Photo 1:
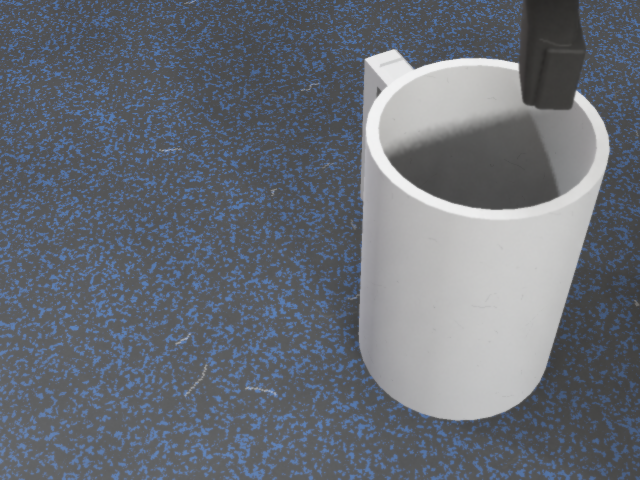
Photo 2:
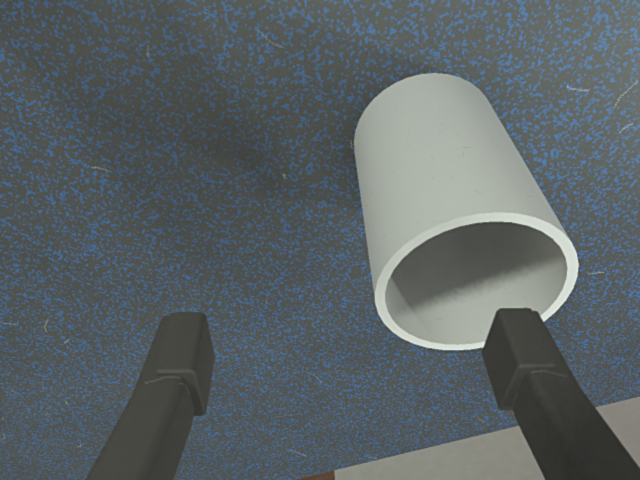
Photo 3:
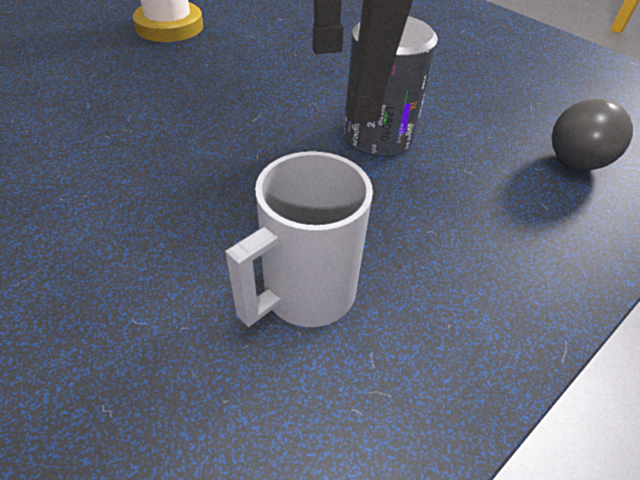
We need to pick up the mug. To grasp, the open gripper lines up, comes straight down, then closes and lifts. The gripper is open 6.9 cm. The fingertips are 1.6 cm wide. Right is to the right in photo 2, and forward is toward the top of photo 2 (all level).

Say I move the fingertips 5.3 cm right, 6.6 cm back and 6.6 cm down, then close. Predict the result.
It's held firmly, and lifts cleanly.

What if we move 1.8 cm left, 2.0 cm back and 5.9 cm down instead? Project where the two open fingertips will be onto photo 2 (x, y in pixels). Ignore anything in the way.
[189, 238] and [381, 237]

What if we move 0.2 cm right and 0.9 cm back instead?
[221, 356] and [486, 352]
